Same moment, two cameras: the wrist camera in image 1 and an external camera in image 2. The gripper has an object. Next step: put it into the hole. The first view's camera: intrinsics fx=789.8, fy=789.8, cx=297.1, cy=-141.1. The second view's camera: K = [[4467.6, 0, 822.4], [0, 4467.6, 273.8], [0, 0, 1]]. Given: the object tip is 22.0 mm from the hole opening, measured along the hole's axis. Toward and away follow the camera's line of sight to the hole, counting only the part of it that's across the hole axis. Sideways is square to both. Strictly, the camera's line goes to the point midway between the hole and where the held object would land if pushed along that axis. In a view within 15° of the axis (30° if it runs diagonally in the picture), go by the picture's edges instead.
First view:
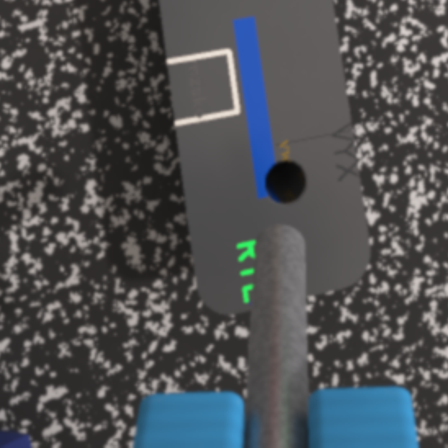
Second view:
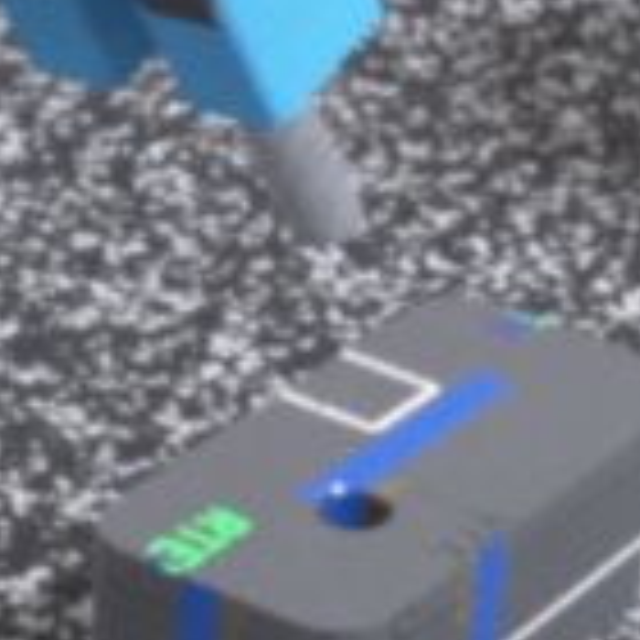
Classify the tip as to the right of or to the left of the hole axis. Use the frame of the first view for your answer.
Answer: left
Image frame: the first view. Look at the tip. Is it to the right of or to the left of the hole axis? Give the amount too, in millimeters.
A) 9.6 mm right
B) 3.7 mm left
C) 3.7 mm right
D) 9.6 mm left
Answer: B
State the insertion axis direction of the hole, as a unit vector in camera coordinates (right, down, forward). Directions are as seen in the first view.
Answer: [-0.16, 0.13, 0.98]
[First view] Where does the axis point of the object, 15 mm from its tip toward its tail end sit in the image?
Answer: [277, 361]
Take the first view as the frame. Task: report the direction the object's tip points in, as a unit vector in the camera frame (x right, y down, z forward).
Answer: [-0.01, -0.31, 0.95]
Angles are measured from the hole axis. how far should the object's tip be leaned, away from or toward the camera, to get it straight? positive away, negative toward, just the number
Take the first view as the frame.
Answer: +20.1°
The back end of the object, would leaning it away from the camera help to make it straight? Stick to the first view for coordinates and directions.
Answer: No
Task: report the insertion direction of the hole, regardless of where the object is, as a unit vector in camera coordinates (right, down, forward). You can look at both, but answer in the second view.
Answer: [-0.12, 0.88, 0.46]
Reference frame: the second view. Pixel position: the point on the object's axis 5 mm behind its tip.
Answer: [306, 178]
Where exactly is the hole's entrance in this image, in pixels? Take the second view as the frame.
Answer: [352, 507]
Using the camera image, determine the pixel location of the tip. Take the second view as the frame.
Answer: [330, 228]
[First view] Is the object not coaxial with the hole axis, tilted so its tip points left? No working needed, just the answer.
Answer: no
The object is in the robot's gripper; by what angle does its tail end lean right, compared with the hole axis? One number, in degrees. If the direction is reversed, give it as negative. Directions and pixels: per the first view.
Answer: -18.7
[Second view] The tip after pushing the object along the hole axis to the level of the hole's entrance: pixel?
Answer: [309, 489]
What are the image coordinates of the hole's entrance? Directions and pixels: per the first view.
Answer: [285, 182]
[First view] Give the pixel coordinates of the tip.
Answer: [279, 240]
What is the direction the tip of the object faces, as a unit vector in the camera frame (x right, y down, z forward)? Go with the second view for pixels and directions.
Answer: [0.27, 0.71, 0.66]
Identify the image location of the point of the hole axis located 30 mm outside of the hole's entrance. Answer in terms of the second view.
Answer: [382, 147]
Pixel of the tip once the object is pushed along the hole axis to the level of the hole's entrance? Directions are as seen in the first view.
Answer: [257, 186]
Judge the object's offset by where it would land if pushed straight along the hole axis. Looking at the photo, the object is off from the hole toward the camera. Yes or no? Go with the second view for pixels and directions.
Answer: No
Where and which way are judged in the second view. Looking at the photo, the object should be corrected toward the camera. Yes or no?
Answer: Yes
